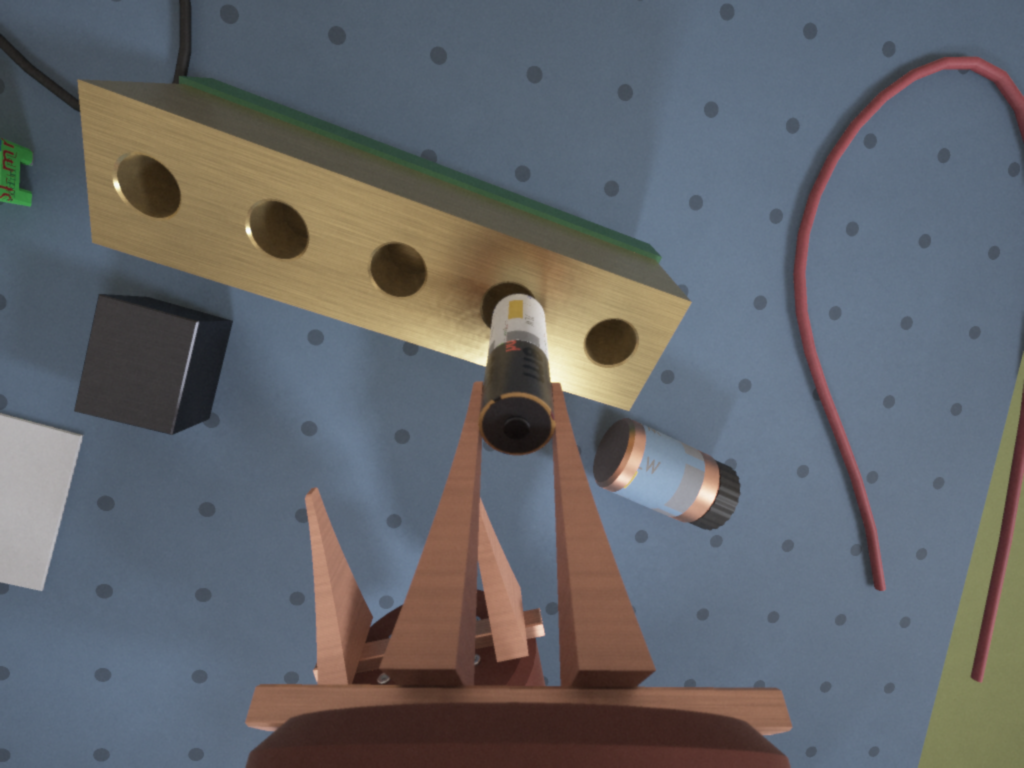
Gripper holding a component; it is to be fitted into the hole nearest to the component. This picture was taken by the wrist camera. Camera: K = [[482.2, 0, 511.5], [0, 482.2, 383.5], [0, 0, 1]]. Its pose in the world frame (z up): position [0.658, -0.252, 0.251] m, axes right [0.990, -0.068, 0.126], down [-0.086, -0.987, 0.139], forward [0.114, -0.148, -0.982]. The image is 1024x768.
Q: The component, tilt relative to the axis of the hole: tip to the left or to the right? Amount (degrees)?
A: right, 1 deg
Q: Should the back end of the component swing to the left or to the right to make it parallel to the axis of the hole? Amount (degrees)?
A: right, 1 deg
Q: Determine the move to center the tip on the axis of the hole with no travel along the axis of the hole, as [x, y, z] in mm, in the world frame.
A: [-3.5, 2.9, 0.6]
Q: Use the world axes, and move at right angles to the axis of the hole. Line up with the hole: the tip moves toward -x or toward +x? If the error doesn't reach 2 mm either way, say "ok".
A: -x
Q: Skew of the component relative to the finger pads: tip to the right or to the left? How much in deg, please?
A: right, 1 deg
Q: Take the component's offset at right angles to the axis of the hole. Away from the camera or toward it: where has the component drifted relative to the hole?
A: Away from it
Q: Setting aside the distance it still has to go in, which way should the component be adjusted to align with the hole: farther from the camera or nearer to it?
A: Nearer
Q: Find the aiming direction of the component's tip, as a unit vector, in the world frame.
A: [0.16, 0.37, -0.91]
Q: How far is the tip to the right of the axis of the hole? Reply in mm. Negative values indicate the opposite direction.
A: 3.7
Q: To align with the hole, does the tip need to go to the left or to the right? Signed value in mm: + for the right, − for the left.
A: -3.7
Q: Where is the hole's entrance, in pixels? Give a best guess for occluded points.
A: (508, 309)
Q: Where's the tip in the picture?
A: (518, 318)
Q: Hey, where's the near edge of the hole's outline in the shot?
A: (508, 283)
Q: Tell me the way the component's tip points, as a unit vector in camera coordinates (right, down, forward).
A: [0.02, -0.51, 0.86]
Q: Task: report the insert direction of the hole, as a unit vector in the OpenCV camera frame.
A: [0.01, -0.51, 0.86]
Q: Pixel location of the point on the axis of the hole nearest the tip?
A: (508, 310)
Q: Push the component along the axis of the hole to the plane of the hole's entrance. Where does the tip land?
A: (518, 316)
